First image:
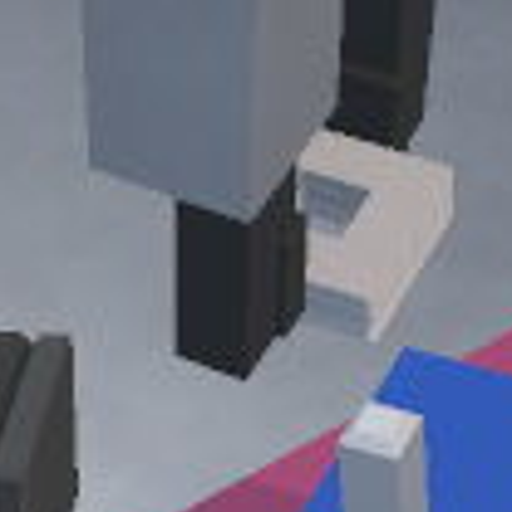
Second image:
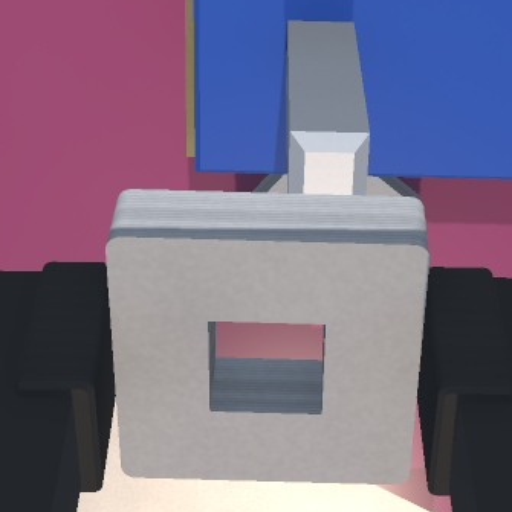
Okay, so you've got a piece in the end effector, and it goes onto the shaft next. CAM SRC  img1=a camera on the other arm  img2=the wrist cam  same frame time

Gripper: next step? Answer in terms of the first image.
Swing the piece's rear end 4 deg to the left and 4 deg away from the viewer, pivoting on its leading end. Shift the piece 6.7 mm to the right and 5.0 mm away from the viewer. Then slide it straight on.
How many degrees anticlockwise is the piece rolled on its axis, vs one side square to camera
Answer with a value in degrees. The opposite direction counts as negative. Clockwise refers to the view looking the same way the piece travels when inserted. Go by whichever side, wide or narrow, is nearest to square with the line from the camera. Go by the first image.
-25
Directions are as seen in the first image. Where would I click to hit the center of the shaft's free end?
(379, 420)
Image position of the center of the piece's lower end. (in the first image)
(320, 247)
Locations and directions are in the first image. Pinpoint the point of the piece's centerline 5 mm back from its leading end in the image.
(320, 222)
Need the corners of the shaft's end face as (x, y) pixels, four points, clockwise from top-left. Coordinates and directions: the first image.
(369, 402), (405, 412), (389, 439), (352, 428)
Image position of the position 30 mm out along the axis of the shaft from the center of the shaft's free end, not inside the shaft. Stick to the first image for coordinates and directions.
(369, 281)
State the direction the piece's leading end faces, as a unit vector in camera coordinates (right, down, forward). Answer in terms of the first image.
[-0.01, 0.73, 0.68]
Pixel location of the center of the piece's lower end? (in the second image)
(269, 315)
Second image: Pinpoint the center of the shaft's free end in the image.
(328, 175)
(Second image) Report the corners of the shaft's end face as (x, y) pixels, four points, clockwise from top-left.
(305, 151), (354, 153), (351, 197), (303, 196)
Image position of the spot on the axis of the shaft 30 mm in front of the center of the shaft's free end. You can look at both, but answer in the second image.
(337, 290)
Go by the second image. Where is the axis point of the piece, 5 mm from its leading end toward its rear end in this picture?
(267, 345)
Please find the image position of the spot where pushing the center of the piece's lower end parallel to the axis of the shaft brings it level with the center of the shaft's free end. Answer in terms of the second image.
(271, 148)
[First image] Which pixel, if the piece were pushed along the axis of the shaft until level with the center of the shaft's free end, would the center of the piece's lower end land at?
(338, 446)
